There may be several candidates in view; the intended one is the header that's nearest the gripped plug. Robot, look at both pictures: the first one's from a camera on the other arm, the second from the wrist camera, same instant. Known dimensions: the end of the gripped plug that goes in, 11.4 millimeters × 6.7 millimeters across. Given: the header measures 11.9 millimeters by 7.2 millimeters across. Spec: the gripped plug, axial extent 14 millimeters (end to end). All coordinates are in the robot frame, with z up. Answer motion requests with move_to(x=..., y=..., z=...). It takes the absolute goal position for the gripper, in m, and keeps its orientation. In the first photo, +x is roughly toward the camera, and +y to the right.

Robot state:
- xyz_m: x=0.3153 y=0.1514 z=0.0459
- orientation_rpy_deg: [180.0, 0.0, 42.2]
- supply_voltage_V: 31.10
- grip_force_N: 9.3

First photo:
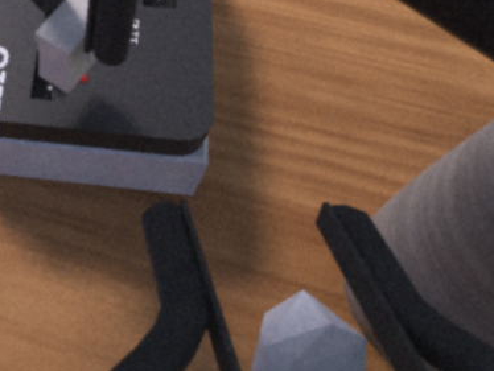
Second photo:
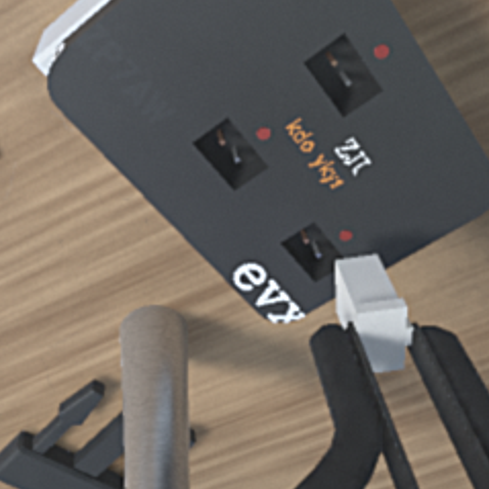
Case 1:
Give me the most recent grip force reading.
9.3 N
